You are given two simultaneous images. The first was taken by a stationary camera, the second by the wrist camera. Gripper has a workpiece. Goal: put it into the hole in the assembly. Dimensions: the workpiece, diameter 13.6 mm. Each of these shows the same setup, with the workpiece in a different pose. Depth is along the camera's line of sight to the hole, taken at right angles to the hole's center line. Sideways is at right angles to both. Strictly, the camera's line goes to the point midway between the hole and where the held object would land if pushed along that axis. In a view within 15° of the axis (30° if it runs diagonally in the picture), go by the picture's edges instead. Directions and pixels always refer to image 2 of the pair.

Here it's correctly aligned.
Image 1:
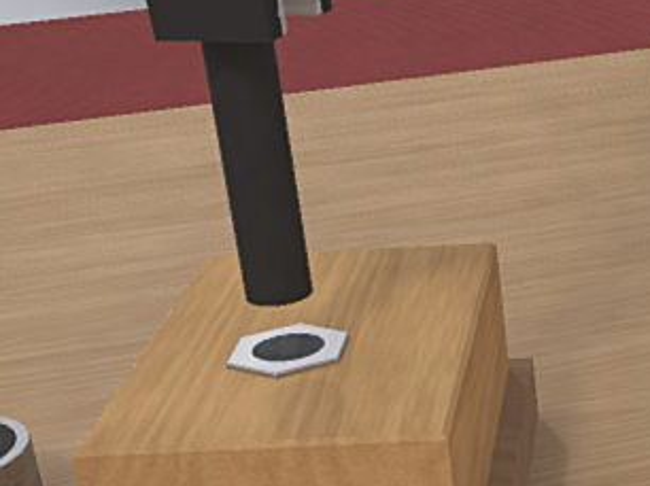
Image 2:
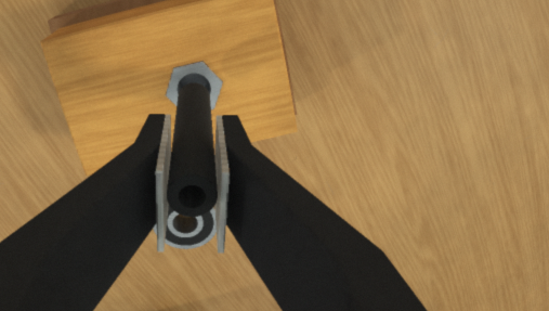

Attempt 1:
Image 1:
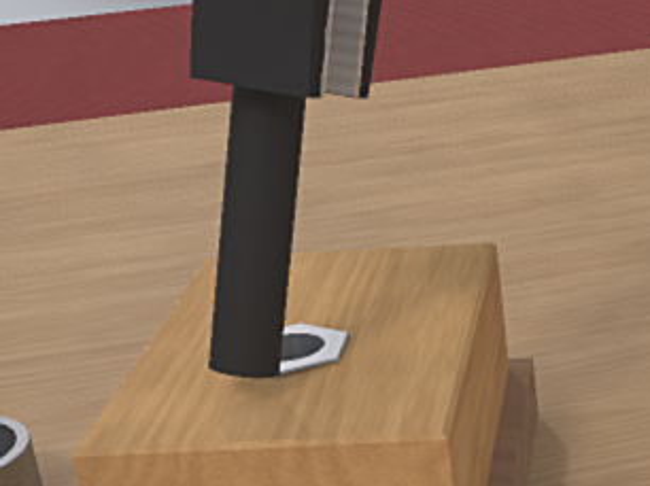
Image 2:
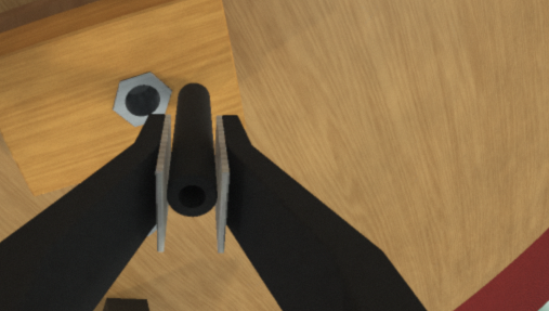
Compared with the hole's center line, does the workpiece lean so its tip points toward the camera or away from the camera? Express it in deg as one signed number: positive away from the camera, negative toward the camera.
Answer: 13
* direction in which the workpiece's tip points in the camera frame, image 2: [0.03, -0.30, 0.95]

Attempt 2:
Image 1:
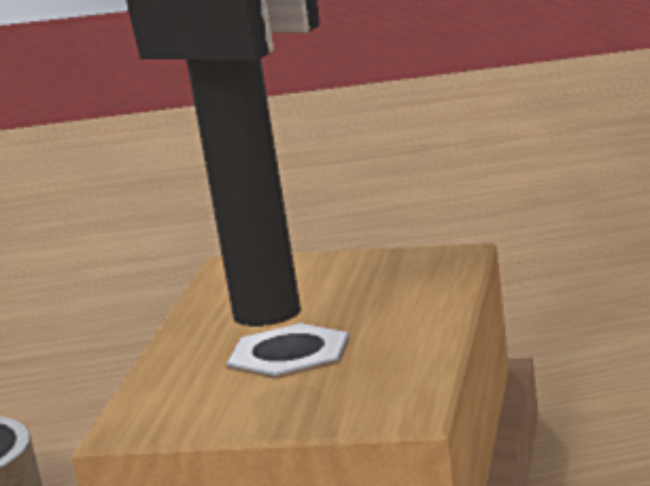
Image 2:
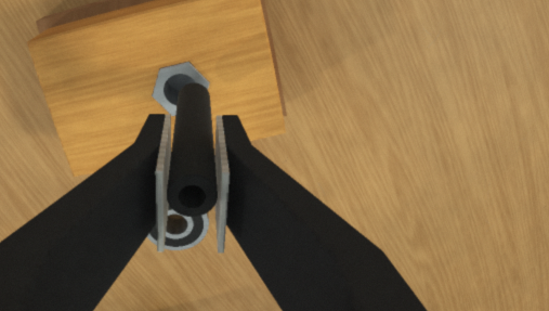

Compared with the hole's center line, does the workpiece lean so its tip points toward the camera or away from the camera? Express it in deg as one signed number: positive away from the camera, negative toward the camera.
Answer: 0
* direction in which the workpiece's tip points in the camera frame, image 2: [0.03, -0.30, 0.95]

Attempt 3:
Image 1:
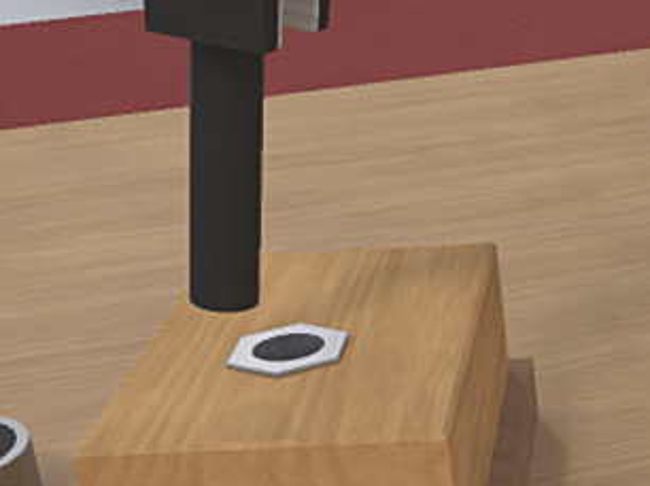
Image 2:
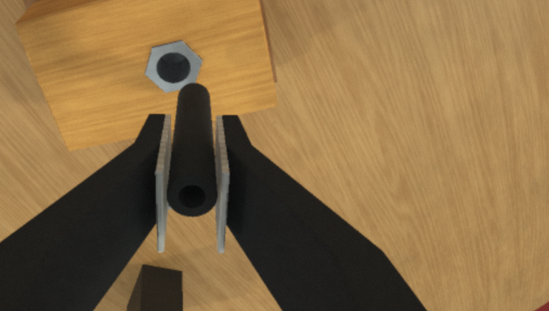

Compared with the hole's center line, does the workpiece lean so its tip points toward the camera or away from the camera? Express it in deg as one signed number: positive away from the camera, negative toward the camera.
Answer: 10

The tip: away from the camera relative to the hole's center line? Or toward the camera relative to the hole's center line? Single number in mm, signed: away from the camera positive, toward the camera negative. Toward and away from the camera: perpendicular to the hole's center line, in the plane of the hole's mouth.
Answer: 8.0
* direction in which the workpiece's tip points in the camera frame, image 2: [0.03, -0.30, 0.95]

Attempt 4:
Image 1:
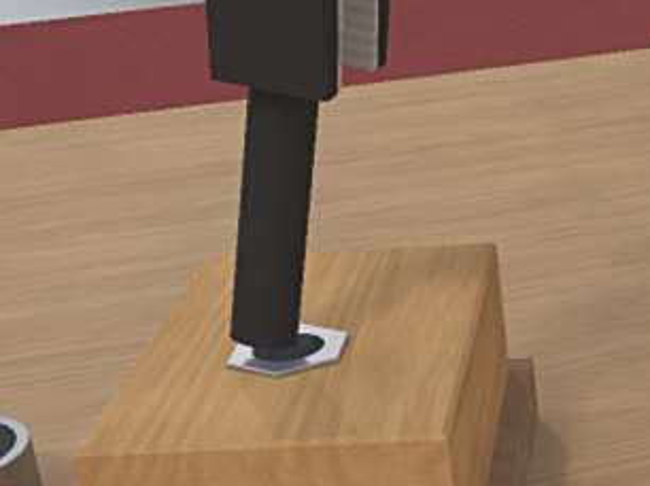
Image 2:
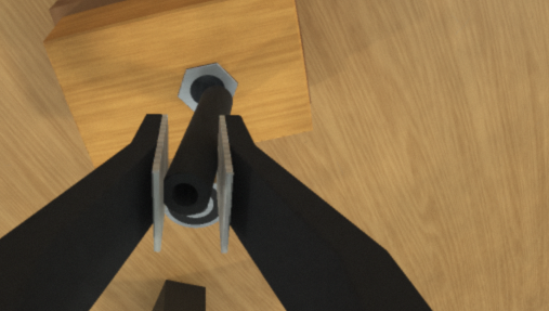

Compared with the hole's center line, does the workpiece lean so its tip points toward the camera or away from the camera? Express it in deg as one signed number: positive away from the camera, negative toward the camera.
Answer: 11

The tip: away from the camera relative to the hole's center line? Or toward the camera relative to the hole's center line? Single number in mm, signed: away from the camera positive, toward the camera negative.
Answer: 3.4
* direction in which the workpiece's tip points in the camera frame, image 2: [0.18, -0.28, 0.94]

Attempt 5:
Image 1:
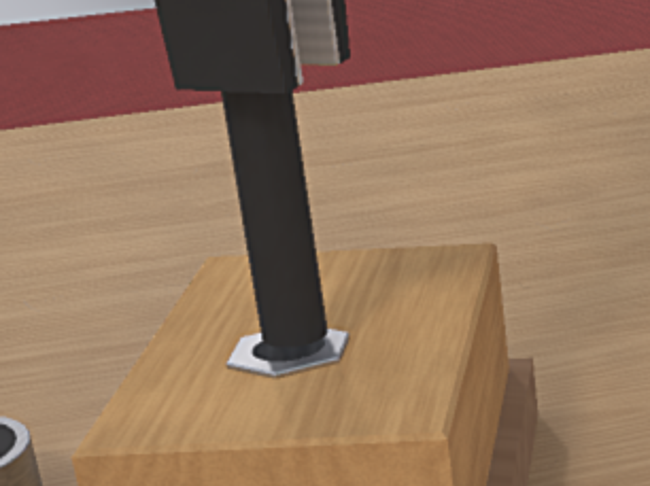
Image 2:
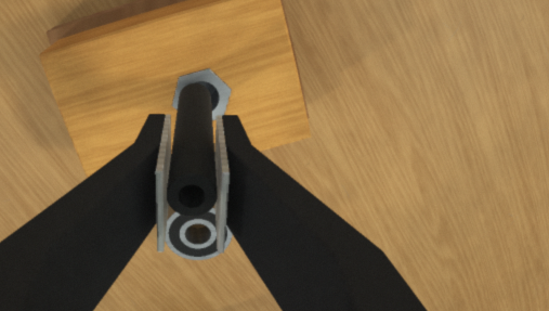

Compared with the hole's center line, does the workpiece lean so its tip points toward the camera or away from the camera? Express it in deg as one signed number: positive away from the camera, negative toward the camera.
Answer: 0

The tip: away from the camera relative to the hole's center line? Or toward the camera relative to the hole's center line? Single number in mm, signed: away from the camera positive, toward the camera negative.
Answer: -0.4
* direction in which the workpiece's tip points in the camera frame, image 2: [0.04, -0.30, 0.95]
